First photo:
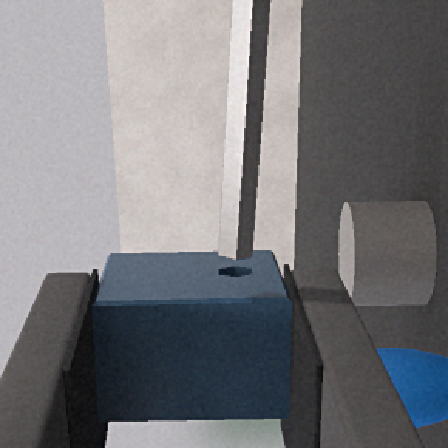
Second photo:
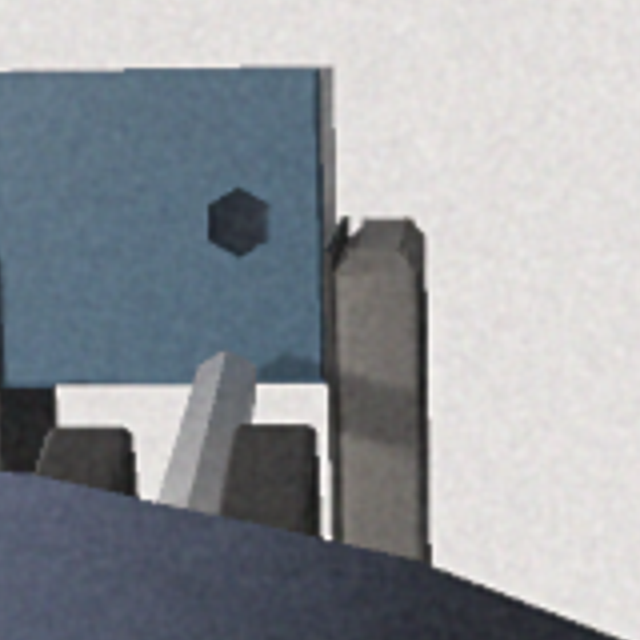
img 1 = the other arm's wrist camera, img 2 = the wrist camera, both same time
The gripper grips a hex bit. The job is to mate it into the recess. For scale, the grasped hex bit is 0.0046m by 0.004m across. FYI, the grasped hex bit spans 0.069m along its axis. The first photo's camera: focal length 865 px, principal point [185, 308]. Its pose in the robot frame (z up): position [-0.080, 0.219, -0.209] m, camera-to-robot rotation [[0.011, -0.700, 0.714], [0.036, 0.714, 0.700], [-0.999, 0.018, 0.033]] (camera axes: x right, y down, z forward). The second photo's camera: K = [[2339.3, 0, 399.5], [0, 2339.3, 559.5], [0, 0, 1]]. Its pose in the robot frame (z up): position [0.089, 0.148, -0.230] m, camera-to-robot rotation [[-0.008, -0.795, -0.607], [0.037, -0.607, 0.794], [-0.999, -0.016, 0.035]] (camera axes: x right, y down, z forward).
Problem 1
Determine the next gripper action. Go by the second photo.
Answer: Tilt the hex bit's rear end 4 deg left and 3 deg up in the image, pivoting on its tip. Shift the hex bit 10.8 mm up in the image. Then push it straight in.
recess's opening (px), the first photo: [235, 271]
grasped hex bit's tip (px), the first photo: [235, 255]
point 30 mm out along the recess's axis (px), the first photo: [234, 35]
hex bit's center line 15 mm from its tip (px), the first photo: [243, 129]
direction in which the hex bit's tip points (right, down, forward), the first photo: [-0.04, 0.93, 0.37]
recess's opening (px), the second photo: [238, 222]
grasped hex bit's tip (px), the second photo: [227, 380]
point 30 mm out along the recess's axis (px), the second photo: [188, 254]
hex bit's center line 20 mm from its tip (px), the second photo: [214, 437]
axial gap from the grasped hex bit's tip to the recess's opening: 5.2 mm
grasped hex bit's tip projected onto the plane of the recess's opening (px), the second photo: [235, 371]
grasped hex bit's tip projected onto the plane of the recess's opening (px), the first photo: [235, 296]
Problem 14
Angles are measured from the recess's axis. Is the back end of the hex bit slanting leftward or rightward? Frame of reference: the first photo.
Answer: It slants rightward.
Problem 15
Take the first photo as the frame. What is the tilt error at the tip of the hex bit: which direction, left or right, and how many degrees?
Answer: Left, 4°
